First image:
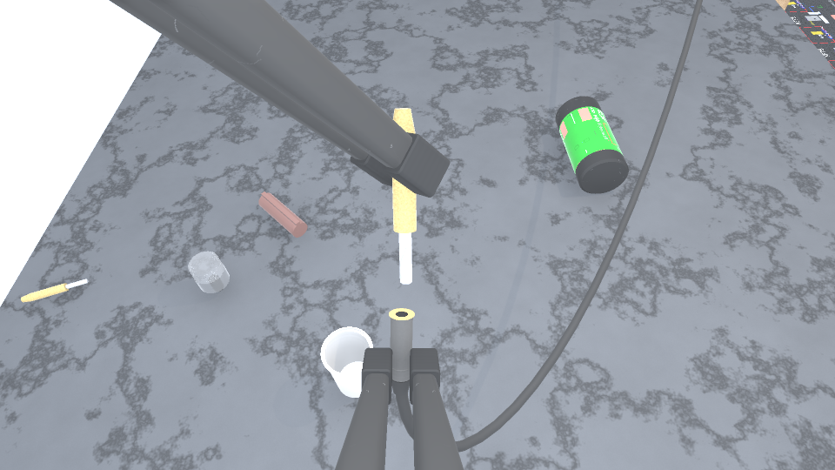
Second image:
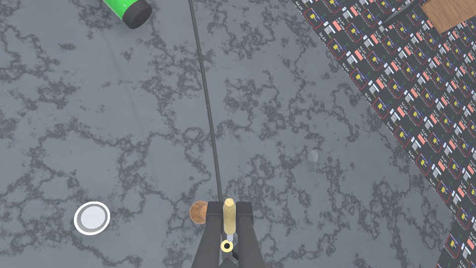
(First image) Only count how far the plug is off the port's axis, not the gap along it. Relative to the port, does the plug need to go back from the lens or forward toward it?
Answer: Back from the lens, 1.5 mm.
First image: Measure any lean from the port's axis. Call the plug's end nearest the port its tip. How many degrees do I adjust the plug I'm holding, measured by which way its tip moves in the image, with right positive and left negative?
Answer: -2°
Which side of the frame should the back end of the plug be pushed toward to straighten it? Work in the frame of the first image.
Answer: Right
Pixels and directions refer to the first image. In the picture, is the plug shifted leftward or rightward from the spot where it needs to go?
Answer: It's shifted rightward.
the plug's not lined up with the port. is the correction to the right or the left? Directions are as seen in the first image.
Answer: to the left
